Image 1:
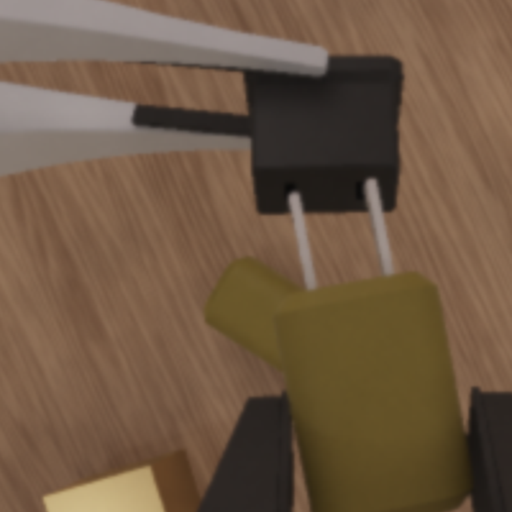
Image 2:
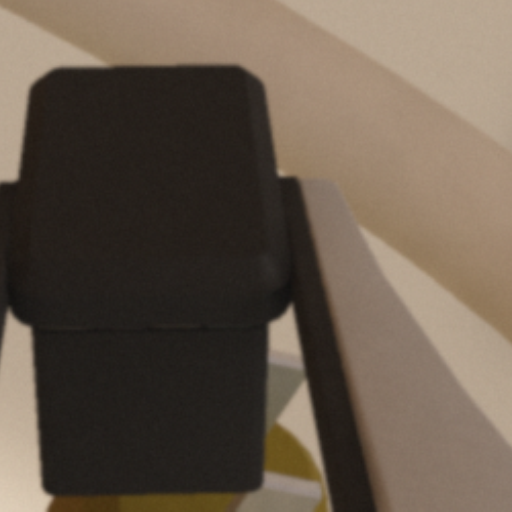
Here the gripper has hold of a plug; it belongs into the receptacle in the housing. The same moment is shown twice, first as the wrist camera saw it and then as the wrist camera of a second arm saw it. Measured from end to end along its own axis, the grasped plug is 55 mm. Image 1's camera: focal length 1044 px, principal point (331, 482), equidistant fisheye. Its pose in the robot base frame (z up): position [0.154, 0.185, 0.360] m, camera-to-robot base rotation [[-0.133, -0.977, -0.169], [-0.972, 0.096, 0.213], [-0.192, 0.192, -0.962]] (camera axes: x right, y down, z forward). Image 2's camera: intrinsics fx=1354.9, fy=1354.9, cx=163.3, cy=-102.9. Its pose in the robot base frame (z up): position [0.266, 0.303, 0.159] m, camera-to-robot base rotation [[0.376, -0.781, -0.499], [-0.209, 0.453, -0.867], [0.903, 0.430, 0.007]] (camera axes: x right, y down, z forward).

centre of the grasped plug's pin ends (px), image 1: (331, 189)
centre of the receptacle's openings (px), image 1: (326, 191)
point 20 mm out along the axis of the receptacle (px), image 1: (328, 294)
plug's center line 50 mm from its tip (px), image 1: (388, 484)
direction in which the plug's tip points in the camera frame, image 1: [-0.19, -0.97, -0.12]
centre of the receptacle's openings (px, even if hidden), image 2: (151, 375)
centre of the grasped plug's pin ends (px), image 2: (284, 415)
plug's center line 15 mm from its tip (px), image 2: (225, 501)
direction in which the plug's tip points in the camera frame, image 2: [0.33, -0.76, -0.55]
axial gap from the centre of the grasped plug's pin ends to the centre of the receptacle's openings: 6.1 mm
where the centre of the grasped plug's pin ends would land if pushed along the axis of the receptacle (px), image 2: (286, 365)
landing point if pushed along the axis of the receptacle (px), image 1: (330, 157)
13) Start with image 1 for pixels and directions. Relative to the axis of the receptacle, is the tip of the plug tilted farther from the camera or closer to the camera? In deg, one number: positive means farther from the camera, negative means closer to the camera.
-20
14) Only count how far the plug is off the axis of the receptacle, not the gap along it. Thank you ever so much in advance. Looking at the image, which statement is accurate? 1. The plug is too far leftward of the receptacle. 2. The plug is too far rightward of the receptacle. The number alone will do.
2
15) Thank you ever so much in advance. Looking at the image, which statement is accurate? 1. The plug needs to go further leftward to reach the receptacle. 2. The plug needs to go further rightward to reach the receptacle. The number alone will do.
1
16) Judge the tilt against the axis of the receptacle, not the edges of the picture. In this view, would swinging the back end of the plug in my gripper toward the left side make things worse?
No
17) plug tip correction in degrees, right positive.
10
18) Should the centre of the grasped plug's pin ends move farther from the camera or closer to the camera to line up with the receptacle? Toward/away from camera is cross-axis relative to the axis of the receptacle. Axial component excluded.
farther
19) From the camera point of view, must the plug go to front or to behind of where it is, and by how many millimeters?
To behind, 12.0 mm
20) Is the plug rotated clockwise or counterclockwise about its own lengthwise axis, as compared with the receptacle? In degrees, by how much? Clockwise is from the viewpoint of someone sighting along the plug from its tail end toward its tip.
0 deg
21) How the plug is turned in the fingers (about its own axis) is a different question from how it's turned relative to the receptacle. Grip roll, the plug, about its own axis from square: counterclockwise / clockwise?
clockwise
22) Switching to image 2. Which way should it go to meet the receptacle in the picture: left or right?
Left
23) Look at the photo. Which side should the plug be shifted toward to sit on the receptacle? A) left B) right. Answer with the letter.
A
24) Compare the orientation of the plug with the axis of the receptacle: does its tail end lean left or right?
left
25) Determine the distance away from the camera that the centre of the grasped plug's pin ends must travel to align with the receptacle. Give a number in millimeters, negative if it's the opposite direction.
-1.7
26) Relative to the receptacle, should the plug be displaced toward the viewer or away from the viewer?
Toward the viewer
